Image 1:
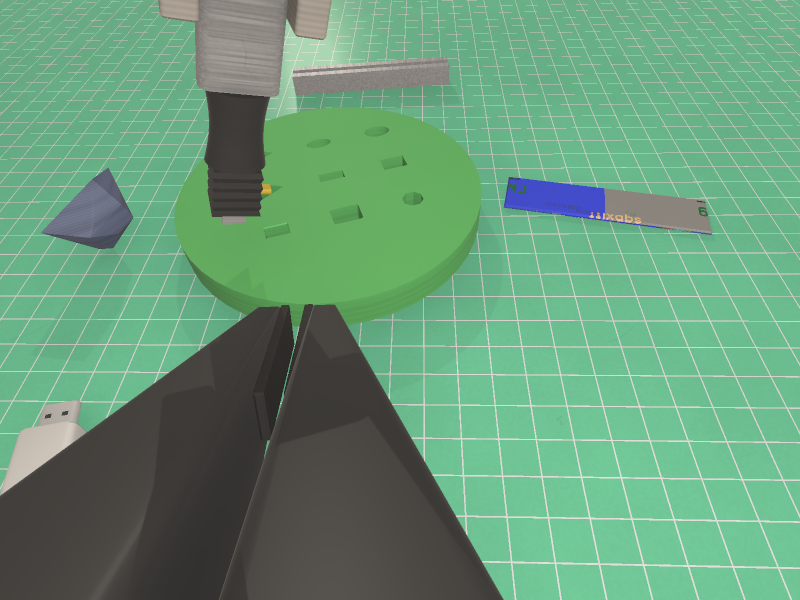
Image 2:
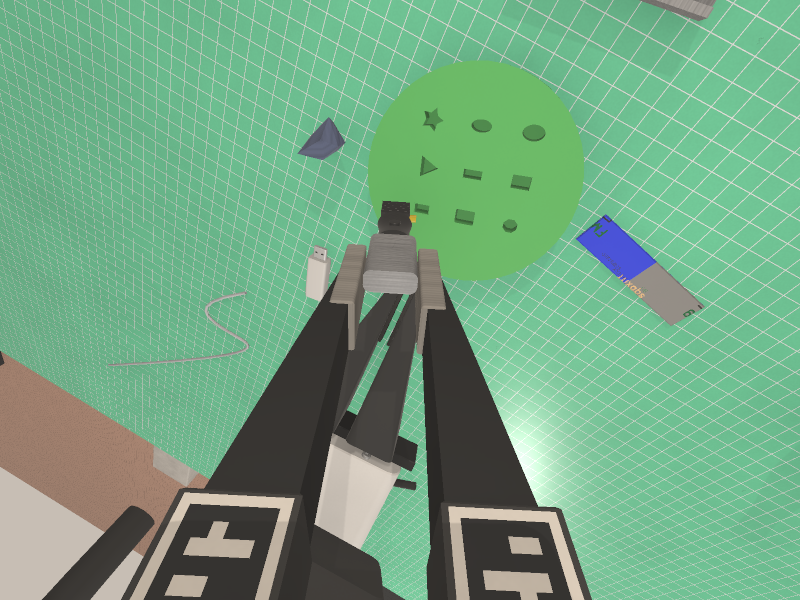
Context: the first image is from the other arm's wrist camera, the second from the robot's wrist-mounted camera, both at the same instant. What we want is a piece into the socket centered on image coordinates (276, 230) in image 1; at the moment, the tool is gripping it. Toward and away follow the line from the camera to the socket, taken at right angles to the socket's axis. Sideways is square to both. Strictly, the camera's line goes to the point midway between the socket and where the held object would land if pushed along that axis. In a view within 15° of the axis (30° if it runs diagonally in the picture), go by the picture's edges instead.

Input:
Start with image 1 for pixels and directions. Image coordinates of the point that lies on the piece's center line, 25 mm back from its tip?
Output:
(236, 139)
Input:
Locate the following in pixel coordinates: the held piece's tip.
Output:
(233, 220)
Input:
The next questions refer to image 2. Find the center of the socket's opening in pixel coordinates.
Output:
(421, 209)
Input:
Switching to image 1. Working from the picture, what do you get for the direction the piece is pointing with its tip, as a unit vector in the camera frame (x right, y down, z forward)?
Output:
[-0.26, 0.68, 0.69]
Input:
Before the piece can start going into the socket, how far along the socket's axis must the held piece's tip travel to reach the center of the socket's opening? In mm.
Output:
7 mm
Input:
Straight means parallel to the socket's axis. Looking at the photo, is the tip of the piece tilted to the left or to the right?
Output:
To the left.
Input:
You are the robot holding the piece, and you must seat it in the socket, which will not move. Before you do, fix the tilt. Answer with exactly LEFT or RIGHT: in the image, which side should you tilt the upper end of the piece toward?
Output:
LEFT
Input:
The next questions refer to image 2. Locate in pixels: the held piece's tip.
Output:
(395, 209)
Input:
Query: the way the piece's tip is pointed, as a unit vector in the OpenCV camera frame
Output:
[0.02, -0.54, 0.84]
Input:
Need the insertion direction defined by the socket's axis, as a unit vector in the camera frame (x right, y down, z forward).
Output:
[0.31, -0.48, 0.82]
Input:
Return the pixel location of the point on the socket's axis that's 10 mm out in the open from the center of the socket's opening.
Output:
(415, 215)
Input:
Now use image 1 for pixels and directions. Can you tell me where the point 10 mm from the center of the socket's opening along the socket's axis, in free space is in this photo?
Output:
(268, 203)
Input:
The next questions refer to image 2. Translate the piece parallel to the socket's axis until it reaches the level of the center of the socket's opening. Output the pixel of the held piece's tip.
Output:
(400, 205)
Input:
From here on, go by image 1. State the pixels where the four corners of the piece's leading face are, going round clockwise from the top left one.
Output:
(220, 216), (243, 216), (245, 224), (222, 224)
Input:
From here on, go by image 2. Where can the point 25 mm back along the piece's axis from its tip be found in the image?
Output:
(394, 230)
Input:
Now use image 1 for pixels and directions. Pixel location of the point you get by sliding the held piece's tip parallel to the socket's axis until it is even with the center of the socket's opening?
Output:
(240, 239)
